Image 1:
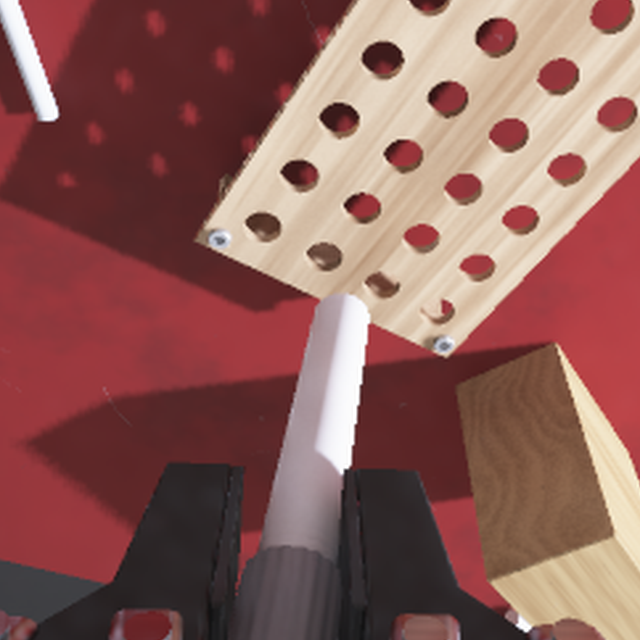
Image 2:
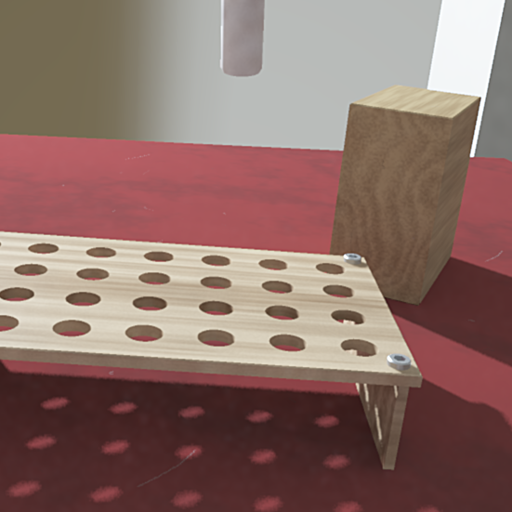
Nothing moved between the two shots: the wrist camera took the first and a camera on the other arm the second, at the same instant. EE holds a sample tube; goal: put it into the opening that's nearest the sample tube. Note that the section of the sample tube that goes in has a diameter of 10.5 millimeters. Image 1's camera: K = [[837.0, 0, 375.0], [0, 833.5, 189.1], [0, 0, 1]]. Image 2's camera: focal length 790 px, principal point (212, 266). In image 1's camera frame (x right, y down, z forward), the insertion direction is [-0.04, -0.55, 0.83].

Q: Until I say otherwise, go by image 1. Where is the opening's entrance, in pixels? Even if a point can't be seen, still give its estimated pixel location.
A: (339, 121)
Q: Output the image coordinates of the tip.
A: (342, 313)
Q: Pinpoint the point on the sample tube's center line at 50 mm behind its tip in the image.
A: (305, 513)
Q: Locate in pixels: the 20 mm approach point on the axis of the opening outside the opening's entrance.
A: (339, 159)
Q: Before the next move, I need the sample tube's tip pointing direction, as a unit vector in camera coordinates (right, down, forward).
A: [0.07, -0.42, 0.90]
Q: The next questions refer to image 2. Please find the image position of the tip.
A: (241, 71)
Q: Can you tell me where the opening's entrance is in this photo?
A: (216, 337)
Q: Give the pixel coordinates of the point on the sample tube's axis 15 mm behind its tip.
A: (243, 10)
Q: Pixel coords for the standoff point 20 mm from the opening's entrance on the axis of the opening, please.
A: (221, 273)
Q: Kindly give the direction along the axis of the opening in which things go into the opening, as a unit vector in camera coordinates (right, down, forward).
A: [-0.07, 0.93, 0.36]
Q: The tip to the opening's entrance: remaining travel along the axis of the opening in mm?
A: 75.6 mm
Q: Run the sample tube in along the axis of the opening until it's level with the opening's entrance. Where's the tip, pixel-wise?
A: (218, 336)
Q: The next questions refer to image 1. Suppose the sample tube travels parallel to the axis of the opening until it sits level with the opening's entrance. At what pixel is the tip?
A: (340, 124)
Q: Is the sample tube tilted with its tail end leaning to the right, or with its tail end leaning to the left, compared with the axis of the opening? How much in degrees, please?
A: left, 6°
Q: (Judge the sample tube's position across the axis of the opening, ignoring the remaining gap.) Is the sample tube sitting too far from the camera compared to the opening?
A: Yes
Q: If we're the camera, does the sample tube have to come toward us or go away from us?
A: toward us
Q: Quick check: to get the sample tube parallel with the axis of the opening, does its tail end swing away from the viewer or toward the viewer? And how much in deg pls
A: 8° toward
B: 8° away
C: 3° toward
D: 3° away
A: B
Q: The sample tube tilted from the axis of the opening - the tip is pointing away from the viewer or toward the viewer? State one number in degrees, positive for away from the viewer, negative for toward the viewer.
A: 8
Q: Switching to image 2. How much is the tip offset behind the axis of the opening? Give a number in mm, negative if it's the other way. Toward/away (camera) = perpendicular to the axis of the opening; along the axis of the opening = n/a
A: 0.7
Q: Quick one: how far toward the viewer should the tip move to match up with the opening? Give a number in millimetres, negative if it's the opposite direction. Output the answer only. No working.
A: 0.7
